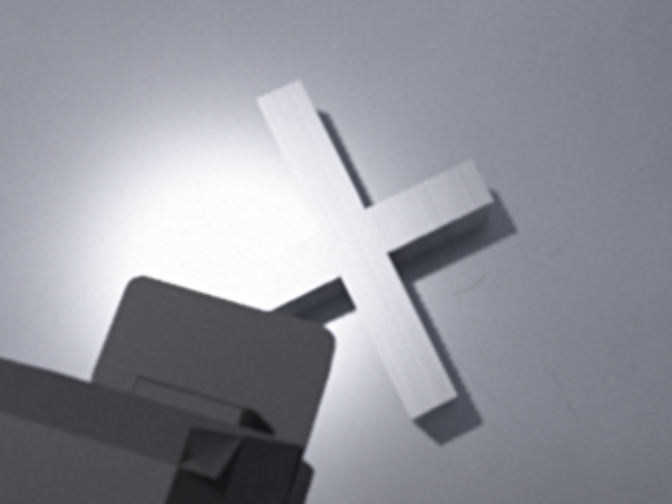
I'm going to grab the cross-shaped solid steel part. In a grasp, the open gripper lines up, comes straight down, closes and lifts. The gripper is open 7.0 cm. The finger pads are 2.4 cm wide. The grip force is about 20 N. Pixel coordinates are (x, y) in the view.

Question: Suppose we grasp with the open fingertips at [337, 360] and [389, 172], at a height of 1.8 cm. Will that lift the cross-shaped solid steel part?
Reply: Yes.
